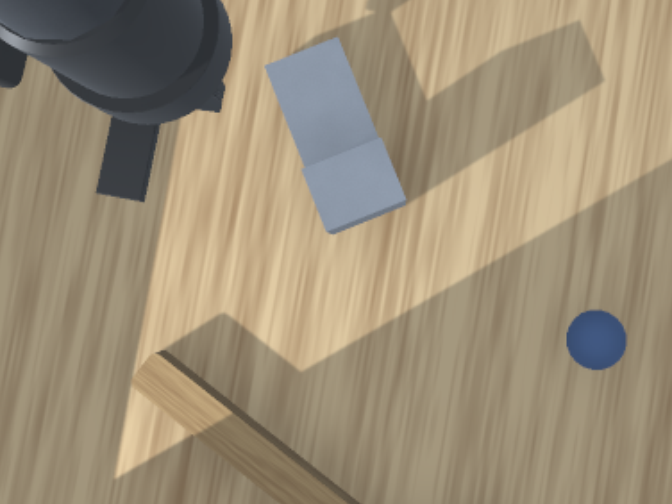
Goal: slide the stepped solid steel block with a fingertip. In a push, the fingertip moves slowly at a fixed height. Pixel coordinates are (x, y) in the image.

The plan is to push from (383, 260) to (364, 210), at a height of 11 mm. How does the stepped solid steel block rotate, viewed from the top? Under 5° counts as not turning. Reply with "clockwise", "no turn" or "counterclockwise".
no turn

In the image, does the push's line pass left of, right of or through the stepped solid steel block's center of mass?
Through it

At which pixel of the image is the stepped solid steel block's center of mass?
(344, 159)
